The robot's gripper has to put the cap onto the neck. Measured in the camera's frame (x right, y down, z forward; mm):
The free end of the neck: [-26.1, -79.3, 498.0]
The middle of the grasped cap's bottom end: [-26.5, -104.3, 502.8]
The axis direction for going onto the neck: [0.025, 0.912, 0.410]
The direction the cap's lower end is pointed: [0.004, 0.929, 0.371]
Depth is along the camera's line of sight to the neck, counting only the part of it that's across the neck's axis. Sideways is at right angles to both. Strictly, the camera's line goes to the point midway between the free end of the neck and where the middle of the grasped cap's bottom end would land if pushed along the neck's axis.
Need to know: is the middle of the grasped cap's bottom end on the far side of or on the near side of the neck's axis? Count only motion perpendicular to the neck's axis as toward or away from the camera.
Far side
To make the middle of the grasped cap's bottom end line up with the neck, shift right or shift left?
Left
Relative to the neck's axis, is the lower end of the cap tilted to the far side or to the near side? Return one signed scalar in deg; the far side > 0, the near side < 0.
-2
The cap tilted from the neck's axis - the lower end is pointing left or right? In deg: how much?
Left, 1°
